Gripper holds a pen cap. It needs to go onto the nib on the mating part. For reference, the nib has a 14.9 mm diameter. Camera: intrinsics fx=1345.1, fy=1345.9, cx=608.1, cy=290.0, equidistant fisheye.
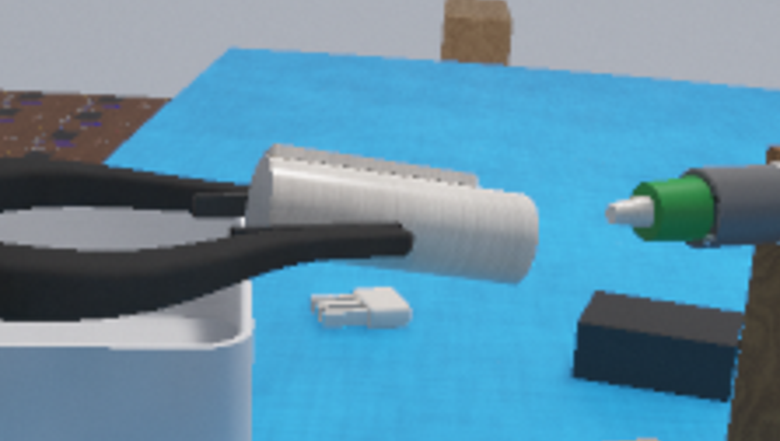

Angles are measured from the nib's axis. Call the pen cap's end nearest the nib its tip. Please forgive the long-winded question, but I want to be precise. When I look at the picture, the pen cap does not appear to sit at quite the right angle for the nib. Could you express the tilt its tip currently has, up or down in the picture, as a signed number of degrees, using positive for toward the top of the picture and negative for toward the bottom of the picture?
-11.0°
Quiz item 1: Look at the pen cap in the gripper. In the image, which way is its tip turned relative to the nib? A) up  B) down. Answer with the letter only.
B
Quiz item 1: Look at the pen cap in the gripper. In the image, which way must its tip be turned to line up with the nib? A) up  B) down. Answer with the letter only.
A
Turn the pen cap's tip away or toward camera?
away
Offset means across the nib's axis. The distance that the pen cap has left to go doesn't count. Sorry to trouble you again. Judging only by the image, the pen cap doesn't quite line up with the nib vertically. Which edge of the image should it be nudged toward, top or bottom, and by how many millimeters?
Top, 4.1 mm
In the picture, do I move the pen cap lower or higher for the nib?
Move it higher in the picture.
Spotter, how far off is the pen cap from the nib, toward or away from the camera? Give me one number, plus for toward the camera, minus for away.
+7.2 mm
